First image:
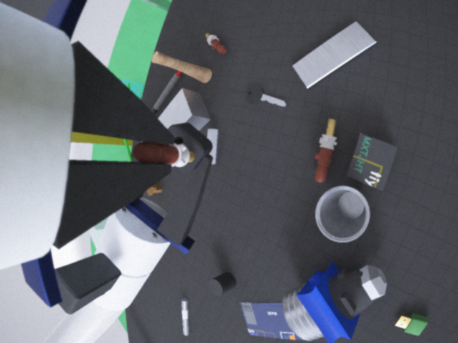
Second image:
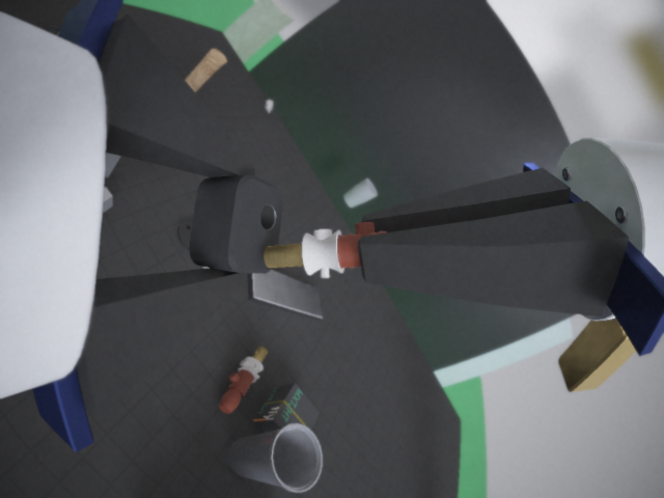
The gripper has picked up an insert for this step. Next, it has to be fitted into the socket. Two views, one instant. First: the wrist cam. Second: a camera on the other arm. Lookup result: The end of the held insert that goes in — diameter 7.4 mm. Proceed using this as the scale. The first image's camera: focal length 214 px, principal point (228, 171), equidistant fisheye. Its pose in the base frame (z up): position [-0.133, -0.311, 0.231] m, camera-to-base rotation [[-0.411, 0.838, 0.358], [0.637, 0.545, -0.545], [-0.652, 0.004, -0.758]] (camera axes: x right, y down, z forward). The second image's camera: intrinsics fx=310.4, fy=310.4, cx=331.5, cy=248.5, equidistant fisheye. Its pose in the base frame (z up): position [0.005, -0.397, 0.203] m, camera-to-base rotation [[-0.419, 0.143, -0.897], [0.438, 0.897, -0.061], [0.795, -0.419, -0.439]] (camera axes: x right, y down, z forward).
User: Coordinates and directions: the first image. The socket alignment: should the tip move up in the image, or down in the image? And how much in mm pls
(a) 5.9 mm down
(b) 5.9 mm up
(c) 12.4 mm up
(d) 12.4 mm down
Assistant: c

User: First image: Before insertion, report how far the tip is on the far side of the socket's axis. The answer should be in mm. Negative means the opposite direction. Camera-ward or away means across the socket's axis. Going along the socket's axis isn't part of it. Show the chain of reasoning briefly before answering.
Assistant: The first image: tip at (189, 156), socket at (177, 142)
The second image: tip at (268, 257), socket at (268, 217)
Let g be the gap along the axis, d the offset away from the first image's camera, and s the offset downward in the first image
s ≈ 12.4 mm
In the first image it looks -4.8 mm out along the axis: 0.49 g + 0.87 d - 0.07 s = -4.8
In the second image it looks 0.2 mm out along the axis: 0.81 g - 0.46 d - 0.37 s = 0.2
Solving: g = 2.5 mm, d = -5.9 mm
Answer: -5.9

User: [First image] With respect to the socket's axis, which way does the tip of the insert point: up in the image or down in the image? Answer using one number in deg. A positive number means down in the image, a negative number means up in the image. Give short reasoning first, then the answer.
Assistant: Tip at (189, 156)
50 mm back along its center line: (144, 152)
If it were straight, that would be at (146, 179)
The difference has a component of 25.7 px up in the image
At about 2.11 px/mm, that's 25.7 / 2.11 = 12.2 mm
Its back end leans asin(12.2 / 50) = 14° that way, so its tip points down in the image
Answer: 14

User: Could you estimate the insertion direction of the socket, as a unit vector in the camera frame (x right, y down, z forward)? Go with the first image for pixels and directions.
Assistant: [0.25, -0.27, 0.93]

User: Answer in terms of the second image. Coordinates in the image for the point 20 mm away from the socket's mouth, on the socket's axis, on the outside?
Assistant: (319, 219)

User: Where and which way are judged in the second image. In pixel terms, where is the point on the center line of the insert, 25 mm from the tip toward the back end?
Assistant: (340, 251)

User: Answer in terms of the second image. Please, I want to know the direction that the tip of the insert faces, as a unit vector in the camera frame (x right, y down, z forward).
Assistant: [-0.97, 0.08, 0.22]

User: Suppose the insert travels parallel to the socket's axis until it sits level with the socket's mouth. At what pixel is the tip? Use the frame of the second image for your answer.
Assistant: (262, 256)

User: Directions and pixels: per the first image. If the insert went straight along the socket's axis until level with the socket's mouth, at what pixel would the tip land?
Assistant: (191, 155)
